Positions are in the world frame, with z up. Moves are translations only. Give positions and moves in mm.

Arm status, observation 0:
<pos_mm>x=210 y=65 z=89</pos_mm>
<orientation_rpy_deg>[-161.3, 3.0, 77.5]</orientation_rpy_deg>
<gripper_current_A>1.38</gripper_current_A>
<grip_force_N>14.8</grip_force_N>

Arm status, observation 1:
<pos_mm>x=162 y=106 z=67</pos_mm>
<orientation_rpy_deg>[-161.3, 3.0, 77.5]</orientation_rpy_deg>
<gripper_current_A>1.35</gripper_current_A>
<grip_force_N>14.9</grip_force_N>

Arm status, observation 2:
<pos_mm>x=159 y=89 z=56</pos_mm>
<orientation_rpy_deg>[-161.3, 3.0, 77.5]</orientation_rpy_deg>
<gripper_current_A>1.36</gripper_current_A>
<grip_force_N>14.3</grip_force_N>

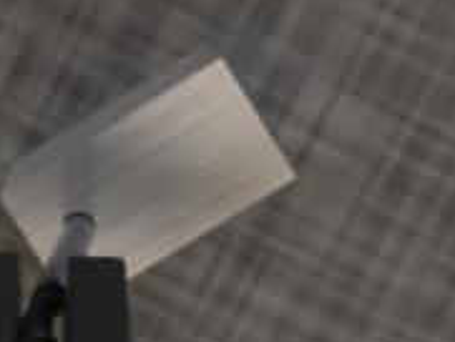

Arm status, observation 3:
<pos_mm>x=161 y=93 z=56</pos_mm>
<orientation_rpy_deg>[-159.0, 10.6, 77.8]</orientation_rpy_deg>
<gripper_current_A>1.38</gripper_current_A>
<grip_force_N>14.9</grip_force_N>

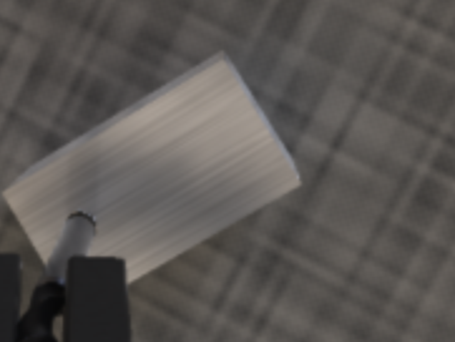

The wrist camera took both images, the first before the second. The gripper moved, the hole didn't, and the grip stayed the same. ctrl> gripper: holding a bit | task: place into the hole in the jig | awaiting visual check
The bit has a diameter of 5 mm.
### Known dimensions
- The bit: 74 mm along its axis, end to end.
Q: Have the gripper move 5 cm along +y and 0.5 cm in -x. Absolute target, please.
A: x=156 y=143 z=56
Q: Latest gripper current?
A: 1.38 A
